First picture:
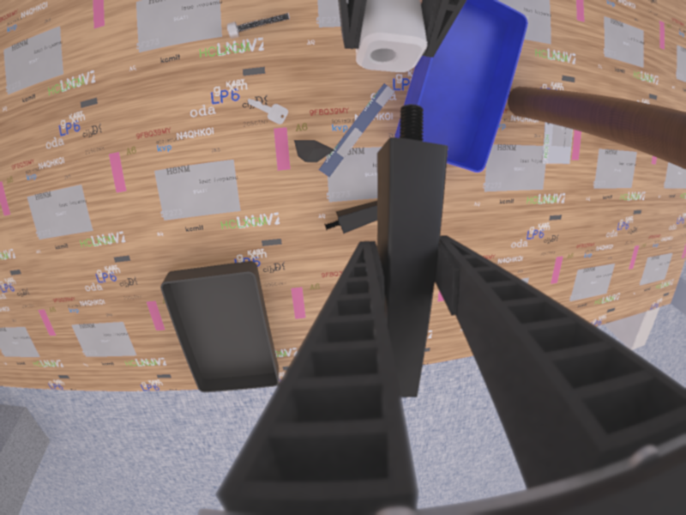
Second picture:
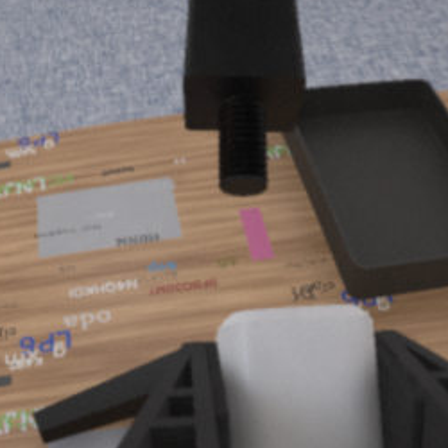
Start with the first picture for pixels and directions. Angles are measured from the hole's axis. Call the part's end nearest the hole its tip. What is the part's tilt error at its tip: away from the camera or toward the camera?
The tip is off by 2° toward the camera.
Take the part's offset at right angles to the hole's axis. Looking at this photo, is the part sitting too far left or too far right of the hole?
It's sitting too far right.
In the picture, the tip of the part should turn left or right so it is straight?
left
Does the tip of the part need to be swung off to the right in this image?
No.
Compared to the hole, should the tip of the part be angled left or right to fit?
Left.
